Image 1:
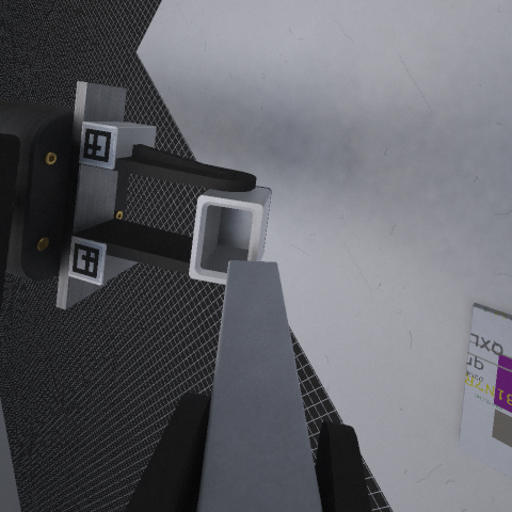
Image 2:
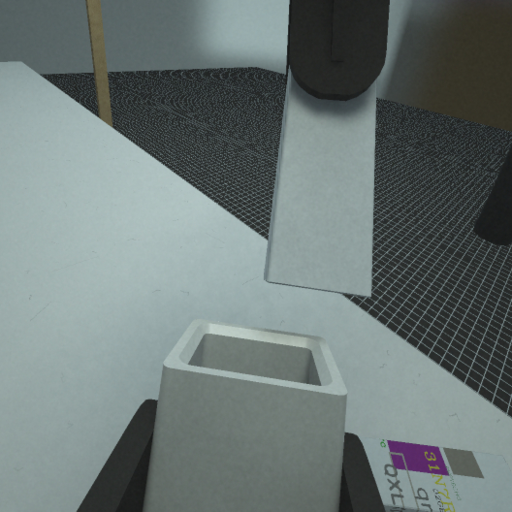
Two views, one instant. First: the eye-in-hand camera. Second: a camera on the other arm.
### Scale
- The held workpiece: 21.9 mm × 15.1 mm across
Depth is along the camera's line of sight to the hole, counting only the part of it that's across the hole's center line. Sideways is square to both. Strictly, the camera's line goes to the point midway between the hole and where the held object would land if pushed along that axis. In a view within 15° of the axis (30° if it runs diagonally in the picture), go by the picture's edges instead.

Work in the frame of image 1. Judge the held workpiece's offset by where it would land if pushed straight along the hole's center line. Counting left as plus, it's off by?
-14.7 mm
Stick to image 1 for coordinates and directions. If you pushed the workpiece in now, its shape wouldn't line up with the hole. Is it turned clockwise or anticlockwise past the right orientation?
It's turned anticlockwise past it.
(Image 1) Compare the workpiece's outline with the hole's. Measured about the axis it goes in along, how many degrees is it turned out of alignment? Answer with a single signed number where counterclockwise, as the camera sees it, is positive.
+3 degrees
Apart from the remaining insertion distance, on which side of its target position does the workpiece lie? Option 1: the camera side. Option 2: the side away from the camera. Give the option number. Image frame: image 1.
2
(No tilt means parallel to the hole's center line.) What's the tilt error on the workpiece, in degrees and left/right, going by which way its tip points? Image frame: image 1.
10° left
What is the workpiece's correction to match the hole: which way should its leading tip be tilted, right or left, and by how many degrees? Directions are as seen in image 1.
Right, 10 degrees
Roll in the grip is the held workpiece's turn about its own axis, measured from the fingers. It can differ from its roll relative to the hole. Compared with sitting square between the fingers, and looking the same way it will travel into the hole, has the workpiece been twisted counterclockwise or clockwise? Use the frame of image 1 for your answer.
counterclockwise
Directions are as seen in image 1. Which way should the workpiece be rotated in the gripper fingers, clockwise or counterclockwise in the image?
Clockwise
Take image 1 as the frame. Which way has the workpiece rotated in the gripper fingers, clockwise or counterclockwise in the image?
Counterclockwise
